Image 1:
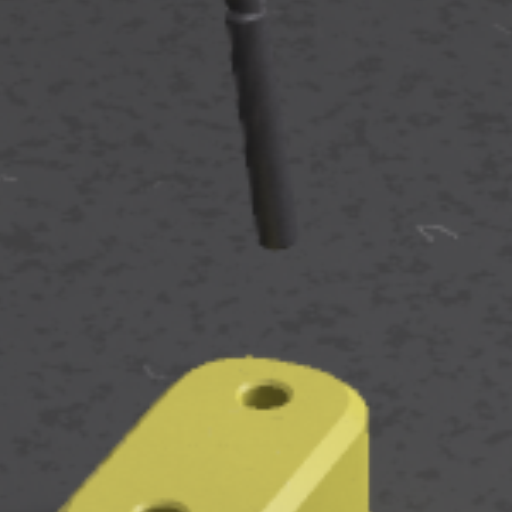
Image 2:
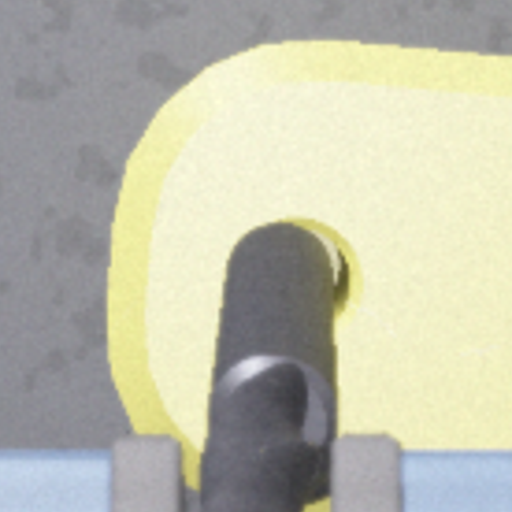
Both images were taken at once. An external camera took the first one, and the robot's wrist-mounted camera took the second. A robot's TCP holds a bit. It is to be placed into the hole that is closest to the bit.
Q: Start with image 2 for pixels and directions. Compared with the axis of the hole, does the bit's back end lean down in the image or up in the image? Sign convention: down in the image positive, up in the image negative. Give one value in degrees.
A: +7
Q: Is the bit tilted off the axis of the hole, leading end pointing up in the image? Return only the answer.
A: yes
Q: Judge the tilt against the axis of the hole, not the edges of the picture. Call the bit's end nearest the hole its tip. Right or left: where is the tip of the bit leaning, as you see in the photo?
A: right
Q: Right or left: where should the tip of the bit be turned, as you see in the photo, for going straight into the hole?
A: left
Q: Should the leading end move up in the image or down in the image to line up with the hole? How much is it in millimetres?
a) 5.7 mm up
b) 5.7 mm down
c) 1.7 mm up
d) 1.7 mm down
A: d
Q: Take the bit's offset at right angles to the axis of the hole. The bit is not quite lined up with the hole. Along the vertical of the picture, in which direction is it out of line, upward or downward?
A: Upward
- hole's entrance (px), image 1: (264, 394)
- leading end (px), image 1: (278, 242)
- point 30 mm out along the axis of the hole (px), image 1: (257, 156)
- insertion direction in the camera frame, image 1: [0.03, 0.90, 0.43]
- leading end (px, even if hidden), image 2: (279, 273)
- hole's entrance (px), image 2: (296, 284)
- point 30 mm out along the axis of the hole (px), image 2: (316, 335)
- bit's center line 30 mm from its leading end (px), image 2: (272, 437)
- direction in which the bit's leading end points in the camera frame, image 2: [-0.01, -0.27, 0.96]
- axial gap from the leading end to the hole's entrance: 18.9 mm
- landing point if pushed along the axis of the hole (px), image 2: (270, 248)
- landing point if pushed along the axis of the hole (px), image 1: (283, 390)
